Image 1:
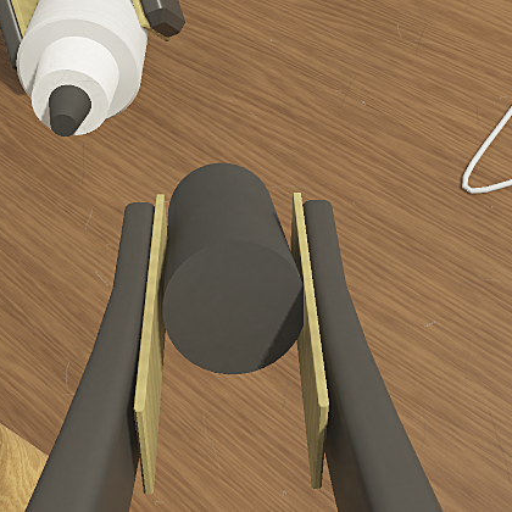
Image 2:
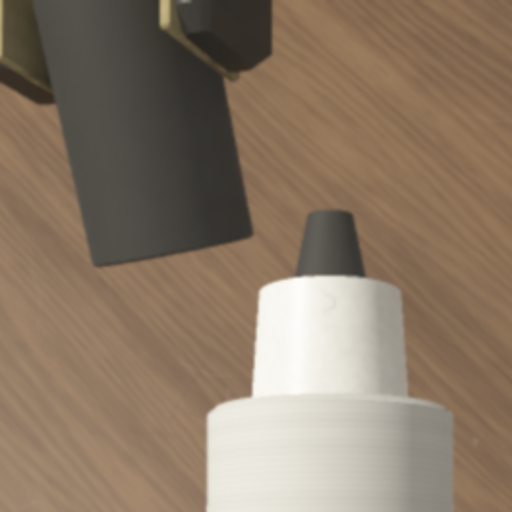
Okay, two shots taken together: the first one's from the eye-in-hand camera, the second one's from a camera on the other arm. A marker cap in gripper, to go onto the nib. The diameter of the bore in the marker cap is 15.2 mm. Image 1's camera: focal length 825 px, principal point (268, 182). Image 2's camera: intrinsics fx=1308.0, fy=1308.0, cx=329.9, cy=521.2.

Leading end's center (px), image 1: (221, 213)
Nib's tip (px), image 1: (63, 125)
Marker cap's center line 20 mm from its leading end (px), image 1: (227, 255)
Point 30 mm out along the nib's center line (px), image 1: (27, 251)
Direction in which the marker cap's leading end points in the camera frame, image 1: [-0.10, -0.26, 0.96]
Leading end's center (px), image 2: (174, 252)
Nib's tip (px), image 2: (330, 216)
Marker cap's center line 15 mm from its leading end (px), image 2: (143, 106)
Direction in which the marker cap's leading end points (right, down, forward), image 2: [0.18, 0.95, 0.25]
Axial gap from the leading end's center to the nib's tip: 0.32 cm
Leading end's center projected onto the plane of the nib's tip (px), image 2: (173, 281)
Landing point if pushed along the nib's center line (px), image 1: (221, 201)

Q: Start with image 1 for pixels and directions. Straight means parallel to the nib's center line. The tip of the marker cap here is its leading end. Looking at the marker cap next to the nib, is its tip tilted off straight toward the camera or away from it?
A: Its tip is tilted off away from the camera.

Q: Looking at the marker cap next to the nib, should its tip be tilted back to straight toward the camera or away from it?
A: Its tip should be tilted back toward the camera.

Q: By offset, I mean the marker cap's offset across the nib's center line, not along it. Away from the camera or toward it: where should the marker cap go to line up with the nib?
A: Toward it

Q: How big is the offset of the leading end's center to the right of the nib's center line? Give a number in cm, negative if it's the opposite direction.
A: 2.66

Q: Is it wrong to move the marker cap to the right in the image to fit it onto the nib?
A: Yes
